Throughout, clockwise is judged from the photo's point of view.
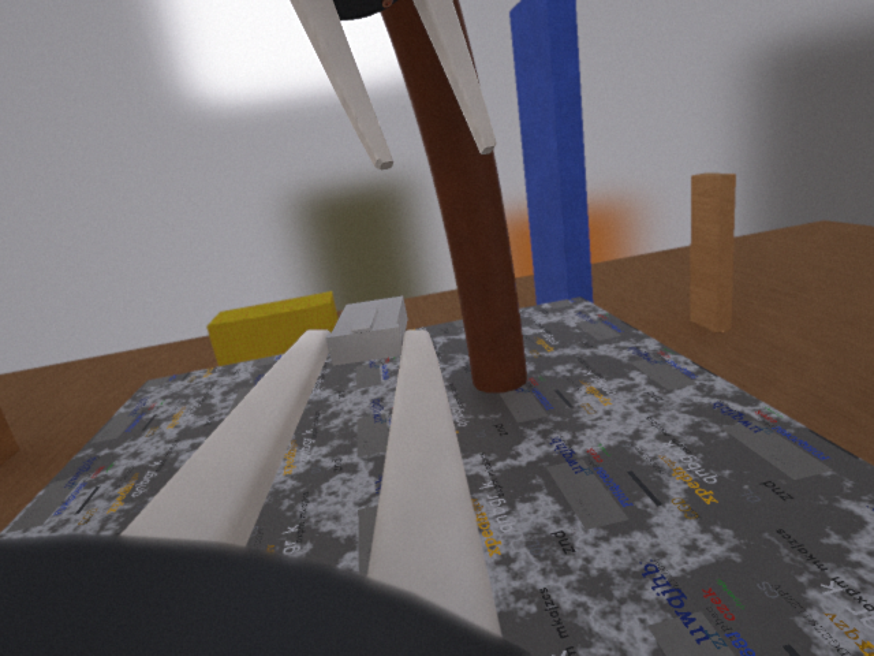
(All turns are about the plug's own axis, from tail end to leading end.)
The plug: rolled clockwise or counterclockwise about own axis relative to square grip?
counterclockwise
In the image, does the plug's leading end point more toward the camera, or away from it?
away
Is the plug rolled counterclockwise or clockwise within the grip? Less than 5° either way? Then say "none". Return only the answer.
counterclockwise
